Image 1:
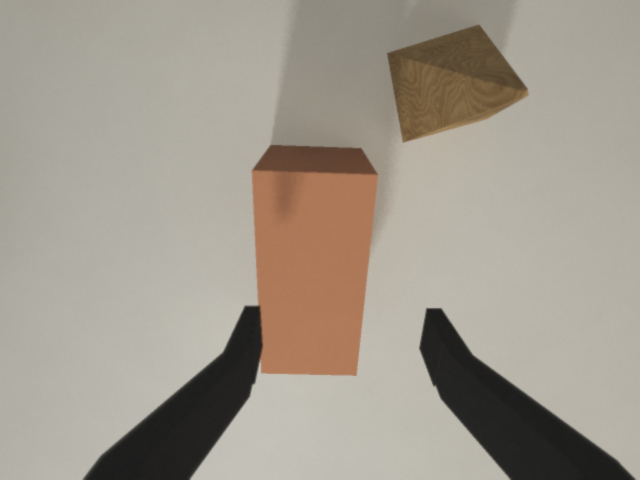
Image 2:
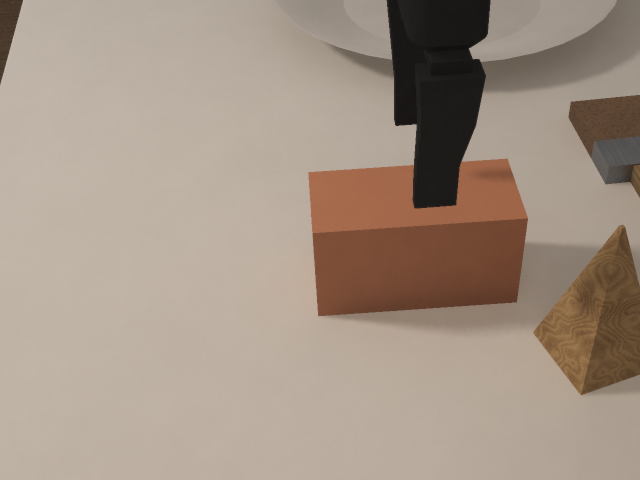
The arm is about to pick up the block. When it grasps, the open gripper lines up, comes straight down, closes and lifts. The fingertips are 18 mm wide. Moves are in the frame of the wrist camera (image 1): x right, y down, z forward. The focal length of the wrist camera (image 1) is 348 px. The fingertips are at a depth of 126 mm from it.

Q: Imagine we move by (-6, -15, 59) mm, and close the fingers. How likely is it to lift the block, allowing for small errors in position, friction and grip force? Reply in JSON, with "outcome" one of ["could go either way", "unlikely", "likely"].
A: {"outcome": "could go either way"}

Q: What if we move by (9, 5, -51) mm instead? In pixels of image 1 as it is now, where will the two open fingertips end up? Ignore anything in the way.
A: (263, 409) and (531, 412)

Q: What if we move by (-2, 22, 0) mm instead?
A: (255, 388) and (416, 390)

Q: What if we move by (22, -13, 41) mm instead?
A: (321, 277) and (442, 278)

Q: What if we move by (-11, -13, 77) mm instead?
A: (265, 271) and (365, 272)
